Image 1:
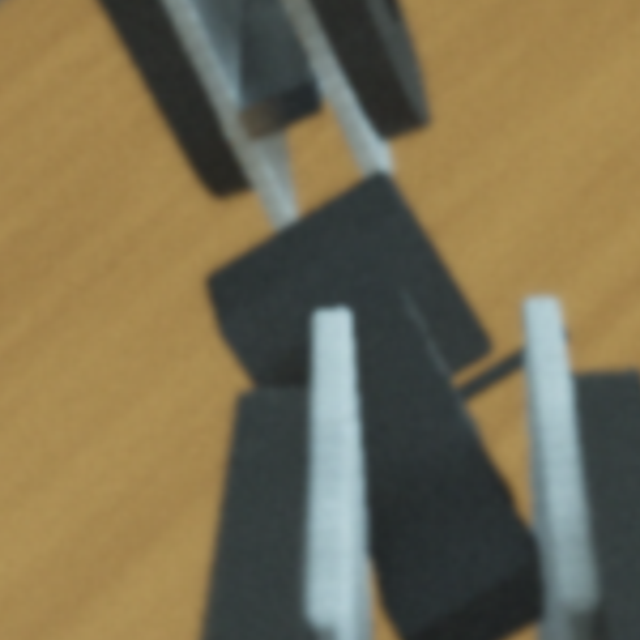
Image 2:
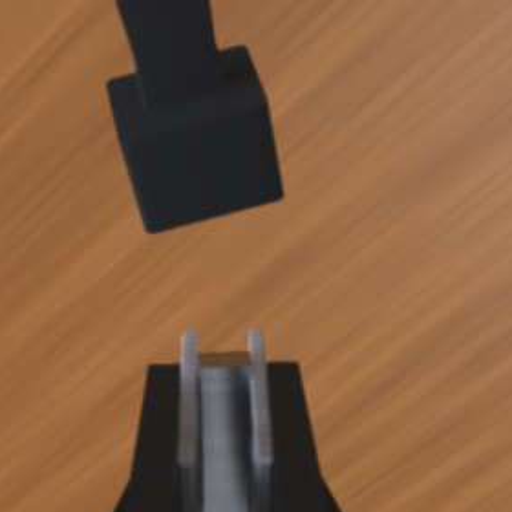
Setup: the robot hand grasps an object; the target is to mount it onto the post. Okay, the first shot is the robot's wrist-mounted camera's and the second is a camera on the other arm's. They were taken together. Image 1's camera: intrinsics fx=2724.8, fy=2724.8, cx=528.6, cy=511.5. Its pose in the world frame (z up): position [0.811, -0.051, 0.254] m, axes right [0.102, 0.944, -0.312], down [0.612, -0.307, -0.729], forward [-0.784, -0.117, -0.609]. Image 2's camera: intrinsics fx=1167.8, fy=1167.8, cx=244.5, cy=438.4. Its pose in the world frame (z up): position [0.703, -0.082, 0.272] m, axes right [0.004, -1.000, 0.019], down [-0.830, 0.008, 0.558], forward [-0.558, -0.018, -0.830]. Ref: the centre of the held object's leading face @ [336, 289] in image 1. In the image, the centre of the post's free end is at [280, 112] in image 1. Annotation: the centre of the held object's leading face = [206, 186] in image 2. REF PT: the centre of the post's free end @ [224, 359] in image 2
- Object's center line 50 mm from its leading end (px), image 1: [453, 556]
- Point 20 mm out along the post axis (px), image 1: [277, 235]
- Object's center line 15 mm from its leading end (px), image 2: [176, 58]
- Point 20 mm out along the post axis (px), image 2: [223, 195]
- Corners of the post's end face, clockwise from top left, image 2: [196, 353], [250, 350], [252, 365], [198, 368]
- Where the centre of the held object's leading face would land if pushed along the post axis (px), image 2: [209, 326]
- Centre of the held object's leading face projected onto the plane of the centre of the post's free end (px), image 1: [334, 179]
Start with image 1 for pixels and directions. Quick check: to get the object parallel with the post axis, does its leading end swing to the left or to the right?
Right
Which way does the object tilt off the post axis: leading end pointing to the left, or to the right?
Left
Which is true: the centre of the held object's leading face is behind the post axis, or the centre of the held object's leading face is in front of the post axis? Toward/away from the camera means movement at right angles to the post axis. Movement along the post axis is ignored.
Behind
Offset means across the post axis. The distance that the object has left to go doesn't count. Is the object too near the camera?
No
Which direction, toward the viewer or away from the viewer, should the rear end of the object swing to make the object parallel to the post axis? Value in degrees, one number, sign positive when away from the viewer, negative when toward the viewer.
+12
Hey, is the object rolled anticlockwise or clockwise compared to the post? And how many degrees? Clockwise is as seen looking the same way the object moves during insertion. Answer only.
Anticlockwise, 6°
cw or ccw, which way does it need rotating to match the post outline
cw
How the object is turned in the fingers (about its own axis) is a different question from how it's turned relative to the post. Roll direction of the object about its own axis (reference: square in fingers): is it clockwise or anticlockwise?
Anticlockwise
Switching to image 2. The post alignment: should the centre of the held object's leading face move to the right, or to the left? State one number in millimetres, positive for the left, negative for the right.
-1.7
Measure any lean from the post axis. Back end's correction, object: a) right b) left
a
